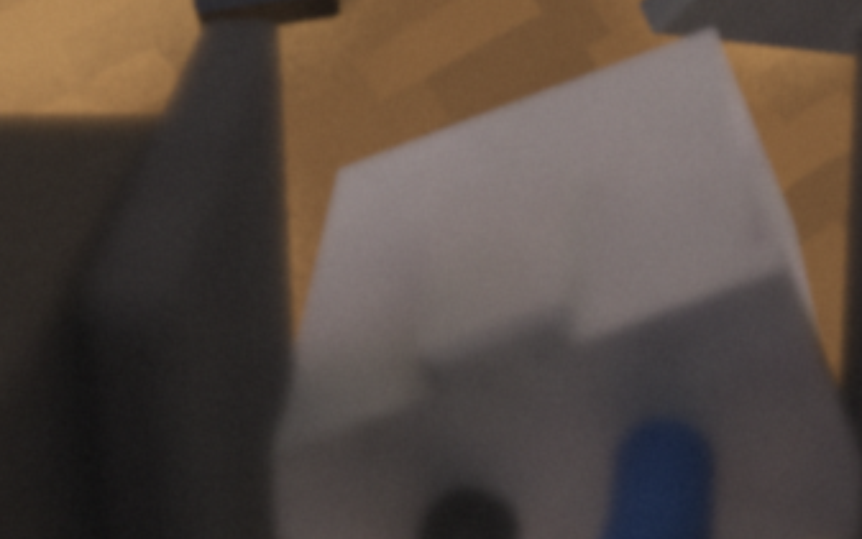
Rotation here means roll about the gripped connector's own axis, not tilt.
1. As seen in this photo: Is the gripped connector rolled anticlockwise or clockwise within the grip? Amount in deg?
anticlockwise, 22°
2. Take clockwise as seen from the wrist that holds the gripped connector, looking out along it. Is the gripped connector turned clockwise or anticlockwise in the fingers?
anticlockwise
